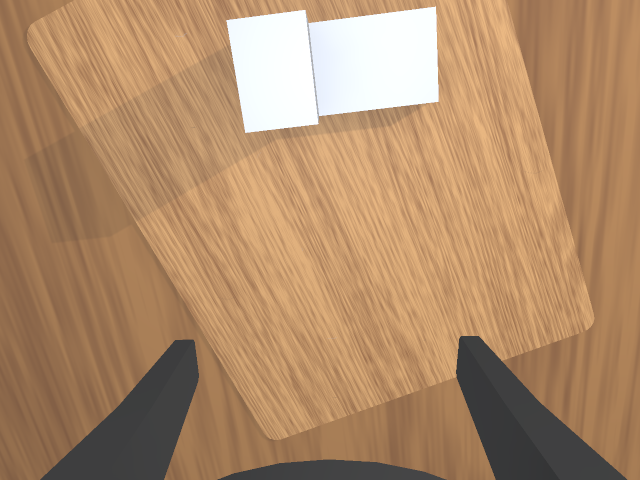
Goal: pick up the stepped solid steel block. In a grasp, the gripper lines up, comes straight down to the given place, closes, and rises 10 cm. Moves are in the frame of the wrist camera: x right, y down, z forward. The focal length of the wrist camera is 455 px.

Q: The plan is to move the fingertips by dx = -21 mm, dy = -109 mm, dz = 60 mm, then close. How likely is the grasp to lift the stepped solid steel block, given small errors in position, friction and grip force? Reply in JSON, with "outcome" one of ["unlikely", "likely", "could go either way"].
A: {"outcome": "likely"}

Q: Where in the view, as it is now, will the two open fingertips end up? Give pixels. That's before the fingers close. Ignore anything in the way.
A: [185, 74] and [367, 71]
